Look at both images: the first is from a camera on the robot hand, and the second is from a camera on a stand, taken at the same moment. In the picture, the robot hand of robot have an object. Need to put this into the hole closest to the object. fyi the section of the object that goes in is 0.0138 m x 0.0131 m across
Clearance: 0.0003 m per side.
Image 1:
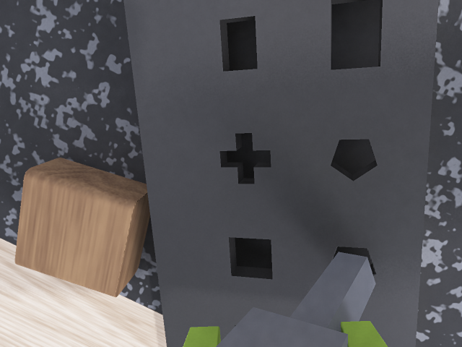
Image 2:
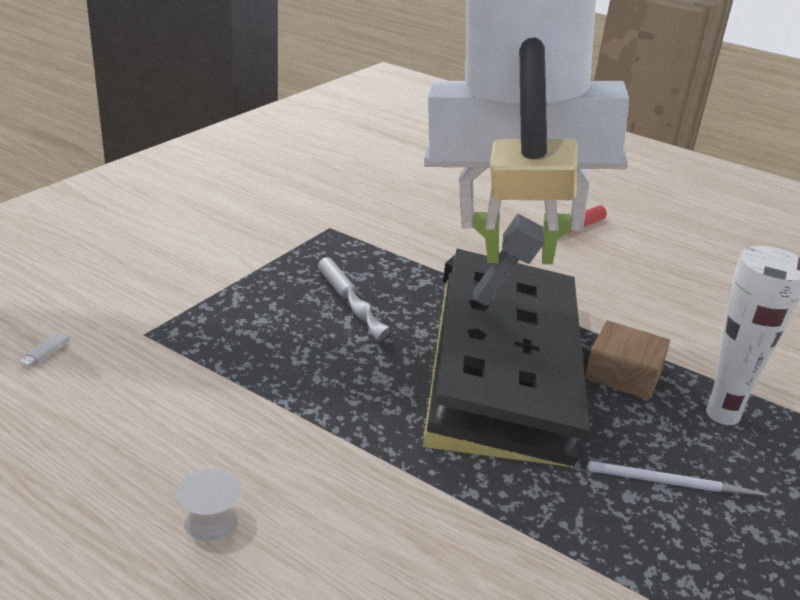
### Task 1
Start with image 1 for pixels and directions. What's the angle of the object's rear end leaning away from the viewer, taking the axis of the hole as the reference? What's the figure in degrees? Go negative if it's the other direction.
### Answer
-2
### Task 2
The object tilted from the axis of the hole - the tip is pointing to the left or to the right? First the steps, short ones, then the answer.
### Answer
Tip at (352, 271)
30 mm back along its center line: (320, 325)
If it were straight, that would be at (355, 334)
The difference has a component of 35.2 px to the left
At about 4.4 px/mm, that's 35.2 / 4.4 = 8.0 mm
Its rear end leans asin(8.0 / 30) = 15° that way, so its tip points to the right
Answer: right
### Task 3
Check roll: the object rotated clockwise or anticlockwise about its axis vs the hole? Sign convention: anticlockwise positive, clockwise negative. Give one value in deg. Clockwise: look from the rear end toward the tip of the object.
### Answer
0
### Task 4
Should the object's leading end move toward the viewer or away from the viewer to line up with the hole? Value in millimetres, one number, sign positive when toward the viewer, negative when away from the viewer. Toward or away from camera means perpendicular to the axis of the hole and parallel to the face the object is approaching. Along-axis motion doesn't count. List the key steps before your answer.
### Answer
Image 1: tip at (352, 271), hole at (351, 265)
Image 2: tip at (481, 298), hole at (478, 305)
Let g be the gap along the axis, d the offset away from image 1's camera, and s the offset to the right in image 1
s ≈ 0.1 mm
In image 1 it looks 1.9 mm out along the axis: 0.46 g + 0.89 d = 1.9
In image 2 it looks 4.6 mm out along the axis: 0.85 g + 0.51 d - 0.09 s = 4.6
Solving: g = 6.0 mm, d = -1.0 mm
Answer: -1.0
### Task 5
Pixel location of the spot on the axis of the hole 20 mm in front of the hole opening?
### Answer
(353, 300)
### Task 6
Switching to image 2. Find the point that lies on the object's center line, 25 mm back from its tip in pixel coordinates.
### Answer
(500, 271)
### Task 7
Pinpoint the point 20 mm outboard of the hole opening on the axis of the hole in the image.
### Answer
(486, 280)
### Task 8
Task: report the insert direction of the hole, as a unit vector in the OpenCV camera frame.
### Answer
[-0.20, 0.82, 0.54]
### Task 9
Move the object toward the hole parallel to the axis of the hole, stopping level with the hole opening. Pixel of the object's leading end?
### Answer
(478, 305)
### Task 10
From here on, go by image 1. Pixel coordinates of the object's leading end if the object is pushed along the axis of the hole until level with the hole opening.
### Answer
(352, 262)
